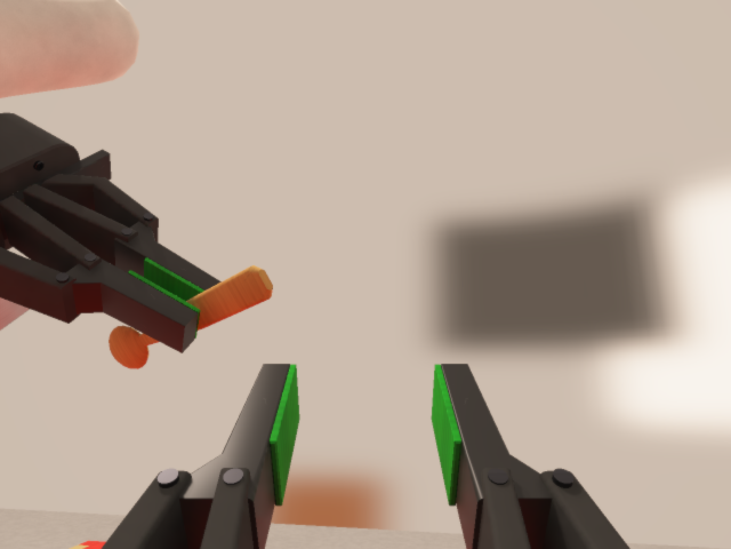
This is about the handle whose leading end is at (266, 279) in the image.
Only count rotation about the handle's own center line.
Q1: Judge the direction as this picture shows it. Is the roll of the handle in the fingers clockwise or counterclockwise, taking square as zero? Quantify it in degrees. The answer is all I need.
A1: Clockwise, 15 degrees
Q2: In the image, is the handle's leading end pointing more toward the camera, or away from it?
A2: Toward
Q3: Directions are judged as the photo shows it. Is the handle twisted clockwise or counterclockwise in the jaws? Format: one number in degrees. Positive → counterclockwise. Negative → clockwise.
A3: -15
